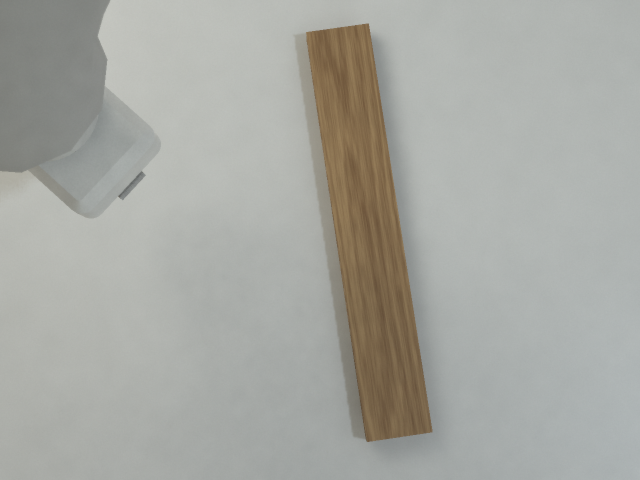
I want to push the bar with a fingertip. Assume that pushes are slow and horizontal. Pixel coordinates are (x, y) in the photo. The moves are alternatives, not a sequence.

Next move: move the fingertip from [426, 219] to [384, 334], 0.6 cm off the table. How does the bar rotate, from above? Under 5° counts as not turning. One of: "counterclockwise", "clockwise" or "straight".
clockwise

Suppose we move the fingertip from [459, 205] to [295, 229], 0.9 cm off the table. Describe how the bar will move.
It slides, and turns counterclockwise by about 25° (seen from above).

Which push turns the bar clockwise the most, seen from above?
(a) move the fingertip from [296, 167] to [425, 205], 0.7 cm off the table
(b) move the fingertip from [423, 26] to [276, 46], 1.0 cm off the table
(a)
